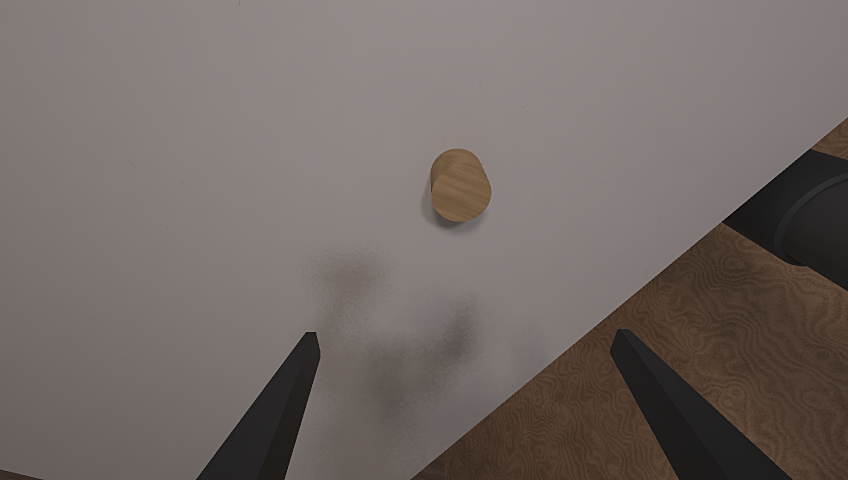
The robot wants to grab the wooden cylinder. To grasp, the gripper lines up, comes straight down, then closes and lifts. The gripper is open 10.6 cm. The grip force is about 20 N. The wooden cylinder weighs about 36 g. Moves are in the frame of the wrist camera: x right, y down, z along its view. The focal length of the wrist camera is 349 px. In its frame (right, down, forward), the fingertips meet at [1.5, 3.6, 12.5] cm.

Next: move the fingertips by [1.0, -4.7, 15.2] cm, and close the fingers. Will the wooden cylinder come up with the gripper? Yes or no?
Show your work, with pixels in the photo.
Open fingertips: [389, 227] and [522, 225]
Their height above the table: 2.7 cm
Way in: clear.
Between the pads: nothing. They close 0.6 cm to the side of it.
Answer: No

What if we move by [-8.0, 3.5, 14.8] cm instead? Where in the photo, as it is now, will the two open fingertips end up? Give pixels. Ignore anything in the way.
[272, 331] and [408, 330]

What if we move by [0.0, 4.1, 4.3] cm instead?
[345, 402] and [565, 400]
